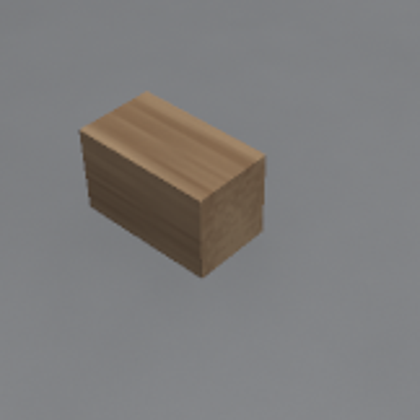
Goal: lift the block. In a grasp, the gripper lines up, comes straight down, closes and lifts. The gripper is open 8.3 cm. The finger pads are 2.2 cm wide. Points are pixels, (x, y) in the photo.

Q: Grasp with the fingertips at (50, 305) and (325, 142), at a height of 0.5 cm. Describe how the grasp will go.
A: It's held firmly, and lifts cleanly.
